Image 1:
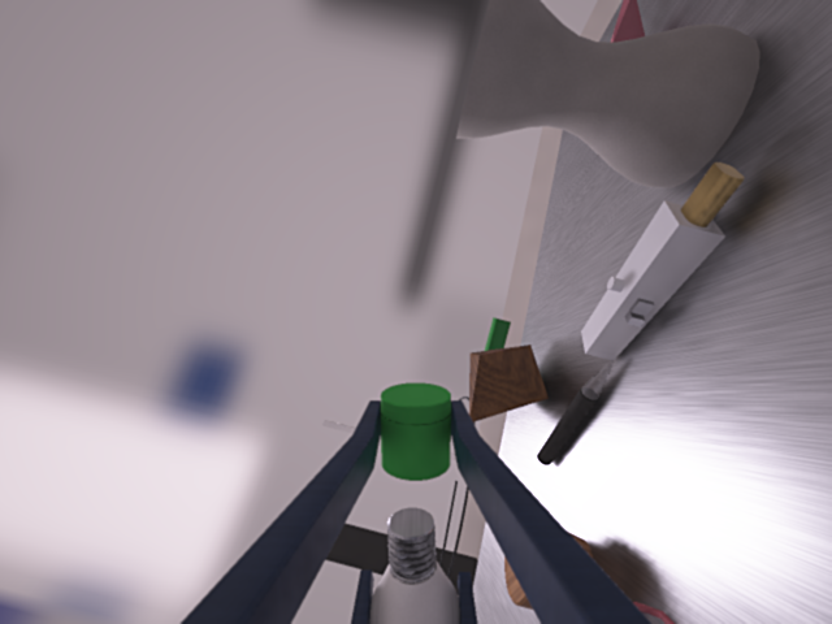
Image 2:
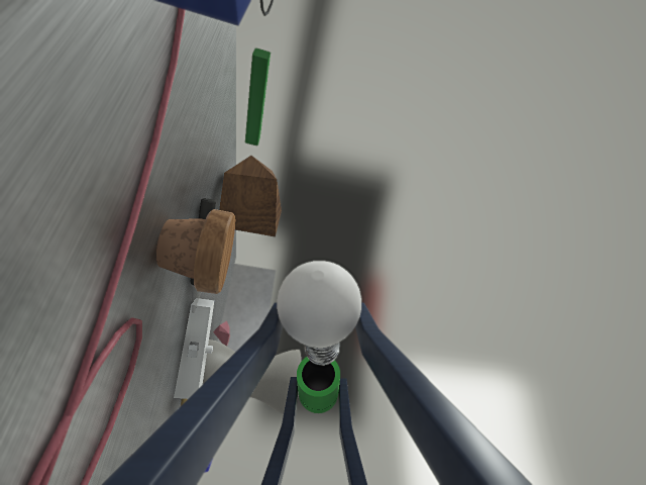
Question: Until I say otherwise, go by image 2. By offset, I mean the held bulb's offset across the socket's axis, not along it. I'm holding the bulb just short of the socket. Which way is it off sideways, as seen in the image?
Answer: Right.

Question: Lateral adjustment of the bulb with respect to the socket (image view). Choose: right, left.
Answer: Left

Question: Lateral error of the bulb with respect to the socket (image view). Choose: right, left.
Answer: Right

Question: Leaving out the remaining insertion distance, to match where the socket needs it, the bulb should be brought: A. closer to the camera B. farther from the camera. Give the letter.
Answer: A

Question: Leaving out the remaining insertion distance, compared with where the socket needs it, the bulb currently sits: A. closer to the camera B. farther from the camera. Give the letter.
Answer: B

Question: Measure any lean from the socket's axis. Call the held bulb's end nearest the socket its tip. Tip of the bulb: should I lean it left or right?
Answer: Left.

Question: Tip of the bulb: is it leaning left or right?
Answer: Right.

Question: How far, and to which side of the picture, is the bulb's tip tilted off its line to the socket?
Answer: 2° to the right
